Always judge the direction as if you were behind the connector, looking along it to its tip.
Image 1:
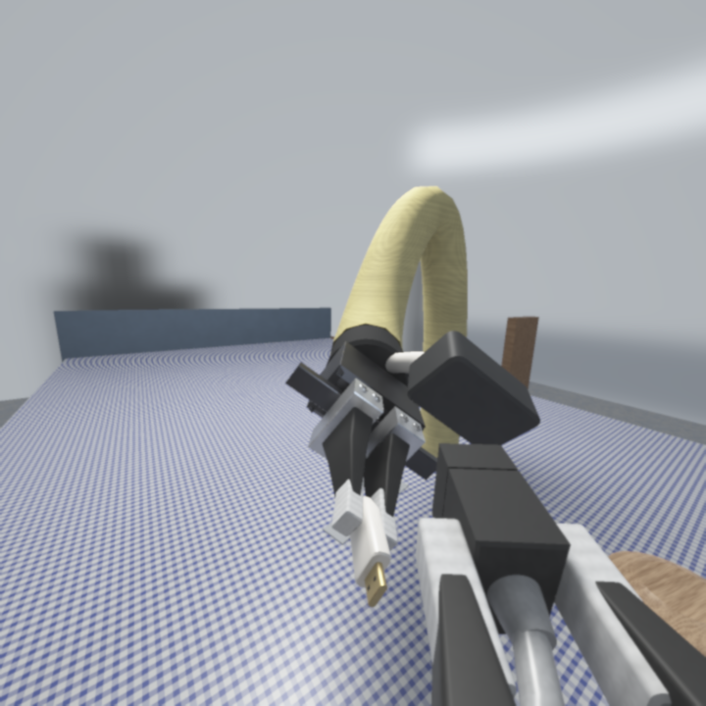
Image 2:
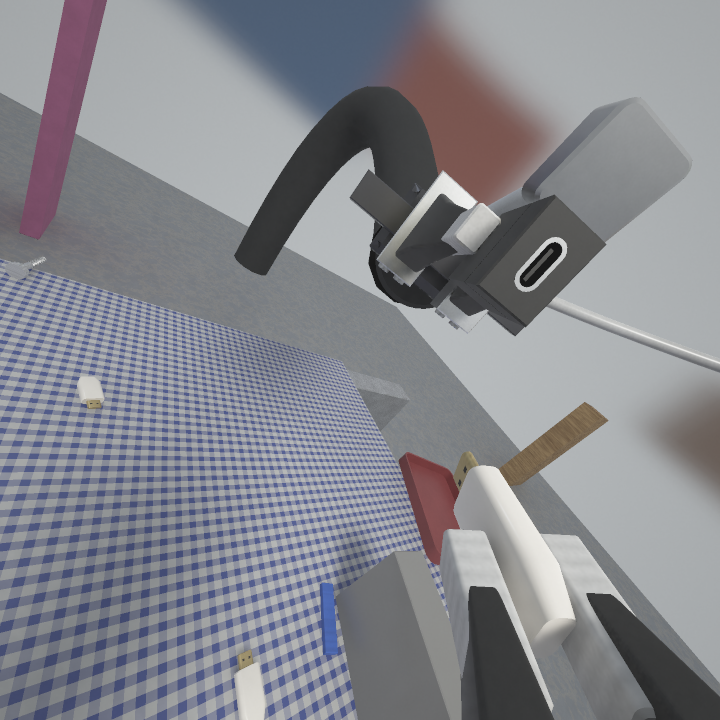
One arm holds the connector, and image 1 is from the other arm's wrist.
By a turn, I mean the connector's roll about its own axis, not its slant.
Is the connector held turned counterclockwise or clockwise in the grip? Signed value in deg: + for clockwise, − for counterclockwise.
+10.0
